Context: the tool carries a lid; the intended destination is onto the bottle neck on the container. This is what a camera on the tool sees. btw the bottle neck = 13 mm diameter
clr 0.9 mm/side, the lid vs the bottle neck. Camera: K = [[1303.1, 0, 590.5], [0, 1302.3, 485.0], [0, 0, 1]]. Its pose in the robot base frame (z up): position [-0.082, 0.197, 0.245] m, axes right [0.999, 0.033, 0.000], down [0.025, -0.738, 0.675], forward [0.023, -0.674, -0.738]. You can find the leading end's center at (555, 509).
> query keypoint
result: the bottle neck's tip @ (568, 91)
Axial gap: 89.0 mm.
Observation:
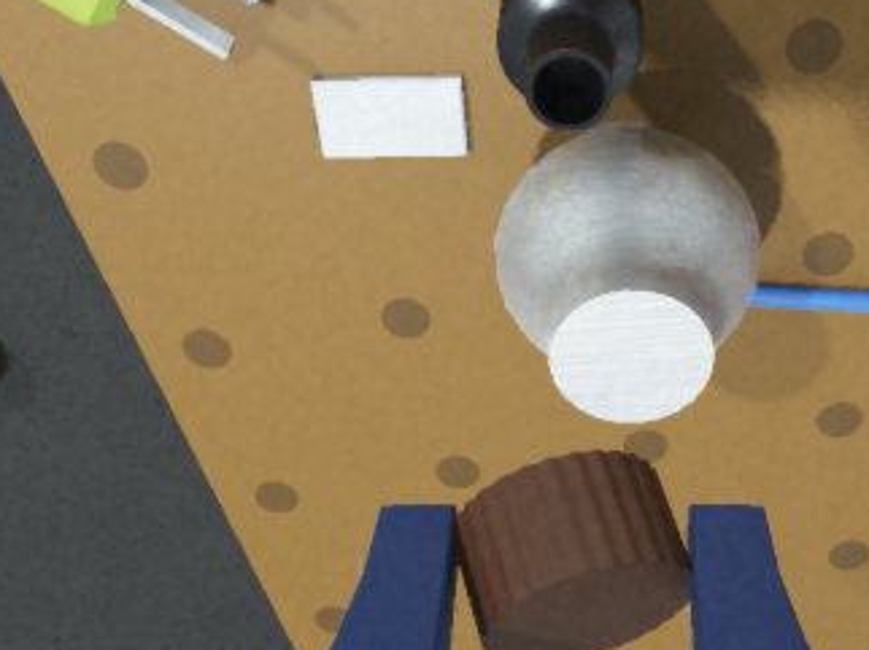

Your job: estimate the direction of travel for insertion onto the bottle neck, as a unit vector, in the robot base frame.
[0.00, 0.00, -1.00]
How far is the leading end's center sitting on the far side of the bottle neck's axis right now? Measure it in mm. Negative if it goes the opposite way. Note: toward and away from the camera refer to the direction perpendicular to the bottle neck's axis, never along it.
-0.4
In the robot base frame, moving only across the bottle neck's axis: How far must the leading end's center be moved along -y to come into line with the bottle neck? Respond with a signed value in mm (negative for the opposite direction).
0.4
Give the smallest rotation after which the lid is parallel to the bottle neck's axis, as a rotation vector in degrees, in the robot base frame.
[-18, -18, 0]
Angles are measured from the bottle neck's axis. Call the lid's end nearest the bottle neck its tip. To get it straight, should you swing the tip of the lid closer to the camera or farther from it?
farther
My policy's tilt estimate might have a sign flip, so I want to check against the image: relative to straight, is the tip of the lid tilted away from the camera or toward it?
The tip is tilted toward the camera.
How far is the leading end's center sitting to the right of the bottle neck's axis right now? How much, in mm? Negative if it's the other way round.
-0.1
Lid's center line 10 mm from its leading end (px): (586, 602)
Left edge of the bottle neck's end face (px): (524, 90)
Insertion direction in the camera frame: [0.00, -0.67, 0.74]
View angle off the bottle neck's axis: 26°
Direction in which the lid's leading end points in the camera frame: [-0.29, -0.84, 0.45]
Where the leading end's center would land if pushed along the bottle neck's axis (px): (568, 89)
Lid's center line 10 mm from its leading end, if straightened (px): (553, 586)
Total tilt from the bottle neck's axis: 25°
